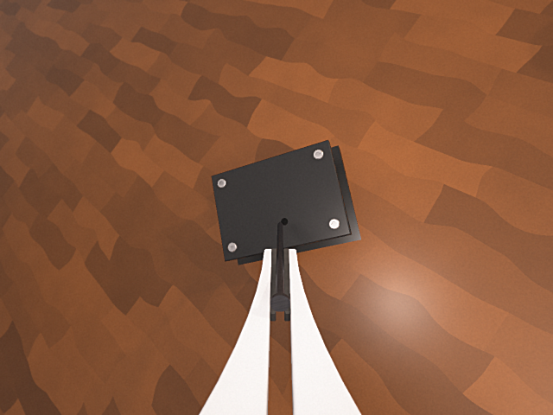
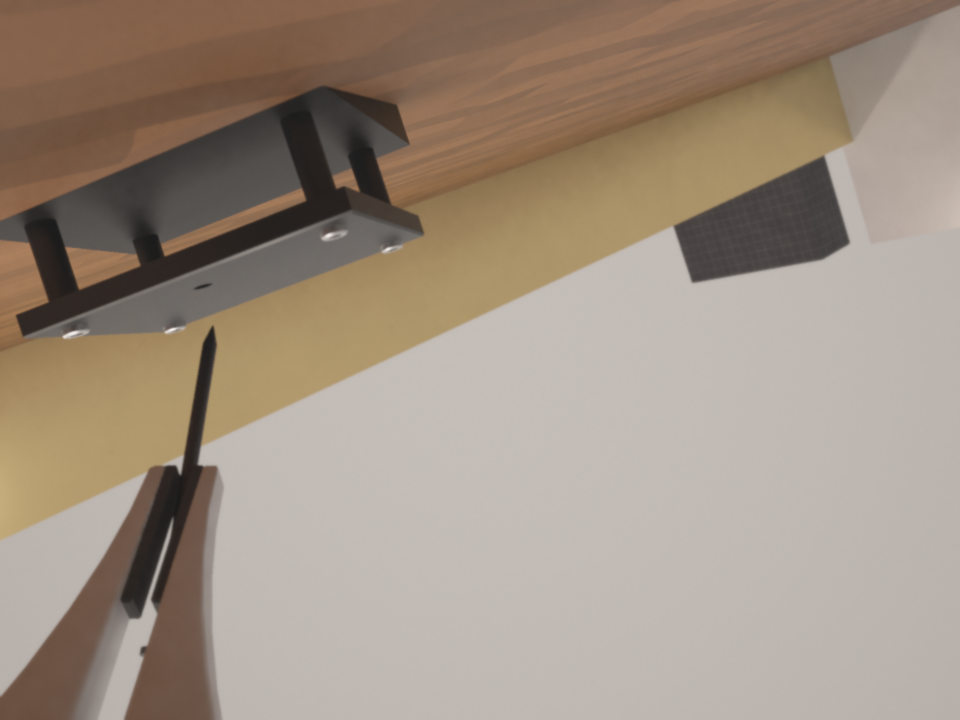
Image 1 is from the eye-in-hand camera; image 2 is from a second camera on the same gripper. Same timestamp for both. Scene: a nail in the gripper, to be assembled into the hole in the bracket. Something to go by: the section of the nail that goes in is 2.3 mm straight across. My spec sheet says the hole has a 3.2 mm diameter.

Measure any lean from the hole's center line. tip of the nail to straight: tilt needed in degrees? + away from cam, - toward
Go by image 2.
-24°
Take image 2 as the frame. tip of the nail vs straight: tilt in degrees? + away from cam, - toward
+24°
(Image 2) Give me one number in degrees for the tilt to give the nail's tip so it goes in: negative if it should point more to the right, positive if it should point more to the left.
+23°
